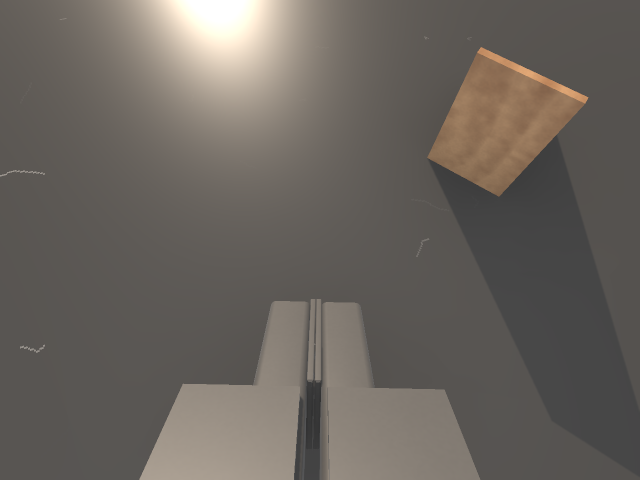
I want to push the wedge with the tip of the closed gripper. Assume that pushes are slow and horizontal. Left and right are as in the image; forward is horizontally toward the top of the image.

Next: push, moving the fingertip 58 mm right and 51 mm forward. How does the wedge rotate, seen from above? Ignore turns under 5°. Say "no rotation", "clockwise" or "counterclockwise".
counterclockwise

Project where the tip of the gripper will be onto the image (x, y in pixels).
(510, 155)

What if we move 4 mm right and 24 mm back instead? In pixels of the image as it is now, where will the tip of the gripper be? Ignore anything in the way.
(331, 430)

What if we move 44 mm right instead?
(490, 328)
